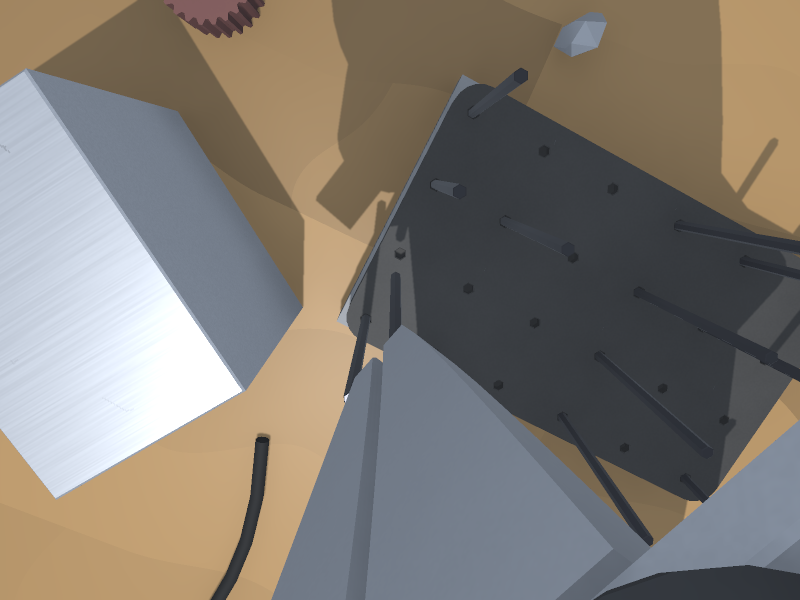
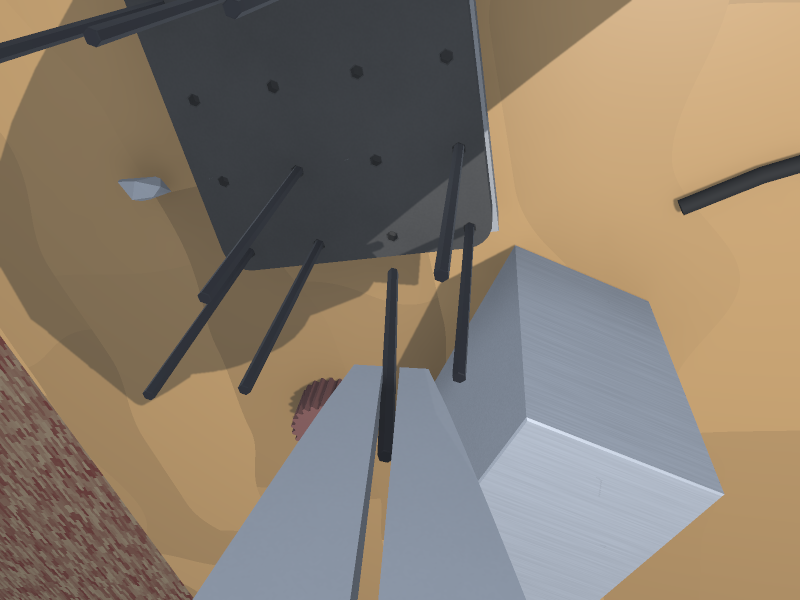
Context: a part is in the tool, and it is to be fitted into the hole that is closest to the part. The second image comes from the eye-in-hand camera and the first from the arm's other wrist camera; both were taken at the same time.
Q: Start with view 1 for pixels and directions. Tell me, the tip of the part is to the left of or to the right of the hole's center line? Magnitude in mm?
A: 1.6 mm left
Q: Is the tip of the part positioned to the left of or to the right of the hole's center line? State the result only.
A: Left
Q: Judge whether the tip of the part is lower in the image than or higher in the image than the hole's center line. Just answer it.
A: Lower
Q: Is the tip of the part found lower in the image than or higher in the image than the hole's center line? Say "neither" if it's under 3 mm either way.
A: Lower
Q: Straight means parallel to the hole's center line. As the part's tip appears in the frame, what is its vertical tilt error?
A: Tip tilted up
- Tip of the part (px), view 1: [395, 276]
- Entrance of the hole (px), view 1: [400, 253]
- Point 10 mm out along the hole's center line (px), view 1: [400, 257]
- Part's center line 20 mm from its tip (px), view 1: [395, 298]
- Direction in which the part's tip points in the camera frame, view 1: [0.00, -0.36, 0.93]
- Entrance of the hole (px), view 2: [392, 236]
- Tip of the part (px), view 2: [393, 272]
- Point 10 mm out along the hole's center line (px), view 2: [388, 250]
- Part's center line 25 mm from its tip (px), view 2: [391, 310]
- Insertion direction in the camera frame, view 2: [0.13, -0.55, 0.82]
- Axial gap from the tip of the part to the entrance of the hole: 26.4 mm
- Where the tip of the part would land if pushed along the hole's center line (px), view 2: [403, 234]
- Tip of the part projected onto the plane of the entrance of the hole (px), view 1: [395, 264]
